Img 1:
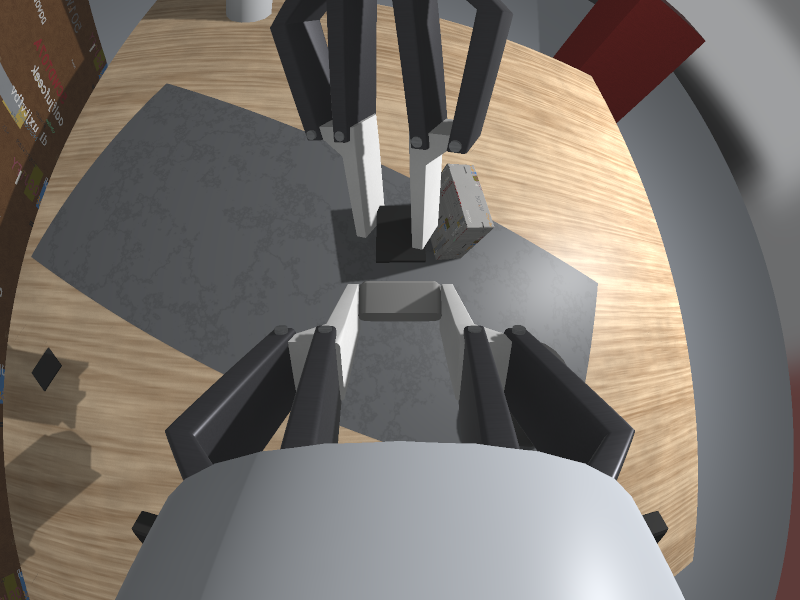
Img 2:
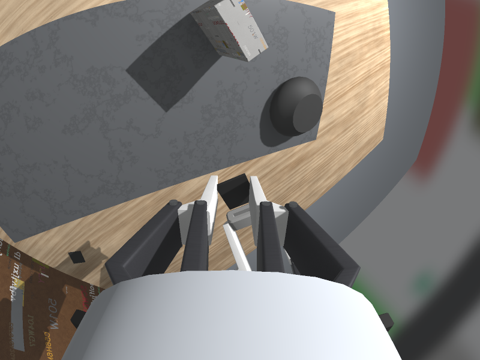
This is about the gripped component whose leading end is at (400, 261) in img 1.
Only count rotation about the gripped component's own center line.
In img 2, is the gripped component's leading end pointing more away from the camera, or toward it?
away
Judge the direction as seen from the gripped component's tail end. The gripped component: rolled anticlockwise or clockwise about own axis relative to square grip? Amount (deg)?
13° anticlockwise
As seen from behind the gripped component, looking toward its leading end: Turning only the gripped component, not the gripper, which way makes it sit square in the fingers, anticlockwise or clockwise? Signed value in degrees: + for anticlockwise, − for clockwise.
-13
